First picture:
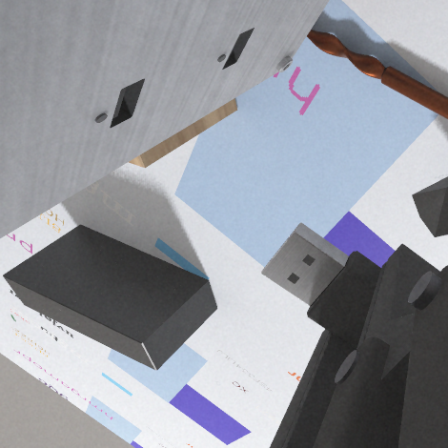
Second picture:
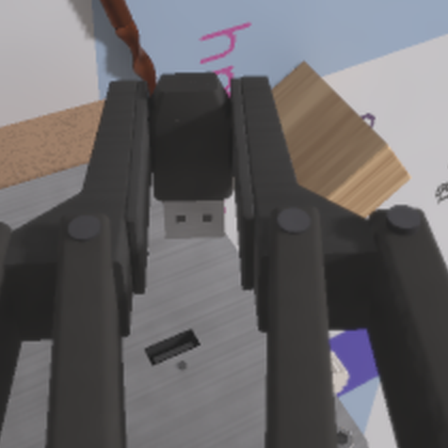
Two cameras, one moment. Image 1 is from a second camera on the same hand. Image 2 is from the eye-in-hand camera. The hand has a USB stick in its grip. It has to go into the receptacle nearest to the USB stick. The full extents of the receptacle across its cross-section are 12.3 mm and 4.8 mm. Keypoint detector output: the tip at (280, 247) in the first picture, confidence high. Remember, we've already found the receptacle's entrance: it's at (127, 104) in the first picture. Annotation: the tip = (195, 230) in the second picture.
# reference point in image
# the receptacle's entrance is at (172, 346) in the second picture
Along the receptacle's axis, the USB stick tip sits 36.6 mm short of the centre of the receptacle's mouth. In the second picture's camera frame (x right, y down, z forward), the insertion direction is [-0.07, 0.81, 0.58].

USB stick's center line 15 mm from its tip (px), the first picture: (342, 290)
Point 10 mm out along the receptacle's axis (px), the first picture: (172, 144)
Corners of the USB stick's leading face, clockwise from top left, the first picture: (301, 221), (293, 230), (259, 273), (268, 262)
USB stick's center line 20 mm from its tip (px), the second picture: (191, 154)
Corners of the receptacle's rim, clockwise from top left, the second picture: (143, 348), (191, 328), (201, 345), (152, 366)
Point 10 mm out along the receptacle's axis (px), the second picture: (174, 320)
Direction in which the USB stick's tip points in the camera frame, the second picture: [0.03, 0.85, 0.53]
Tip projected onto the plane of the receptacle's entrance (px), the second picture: (185, 337)
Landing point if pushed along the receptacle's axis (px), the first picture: (127, 113)
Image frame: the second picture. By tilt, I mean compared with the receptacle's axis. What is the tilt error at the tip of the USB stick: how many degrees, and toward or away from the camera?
3° toward the camera
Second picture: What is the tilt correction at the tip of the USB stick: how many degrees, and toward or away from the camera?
3° away from the camera
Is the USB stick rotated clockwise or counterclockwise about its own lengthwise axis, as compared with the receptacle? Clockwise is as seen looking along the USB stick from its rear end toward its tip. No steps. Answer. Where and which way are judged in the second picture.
Clockwise
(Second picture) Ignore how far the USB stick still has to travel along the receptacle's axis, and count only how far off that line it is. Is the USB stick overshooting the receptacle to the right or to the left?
right
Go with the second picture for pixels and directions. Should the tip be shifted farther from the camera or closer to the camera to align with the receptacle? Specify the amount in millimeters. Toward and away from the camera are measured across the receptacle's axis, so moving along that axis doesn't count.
2.6 mm closer
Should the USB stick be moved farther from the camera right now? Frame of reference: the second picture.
No
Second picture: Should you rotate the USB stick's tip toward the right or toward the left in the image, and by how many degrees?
Toward the left, 6°
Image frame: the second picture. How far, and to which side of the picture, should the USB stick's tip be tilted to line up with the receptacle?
6° to the left
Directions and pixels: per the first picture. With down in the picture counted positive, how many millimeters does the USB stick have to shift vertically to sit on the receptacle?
-1.2 mm
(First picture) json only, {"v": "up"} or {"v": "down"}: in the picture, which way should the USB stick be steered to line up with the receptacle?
{"v": "up"}
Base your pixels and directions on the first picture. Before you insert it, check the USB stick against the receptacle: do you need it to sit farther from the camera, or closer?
Closer
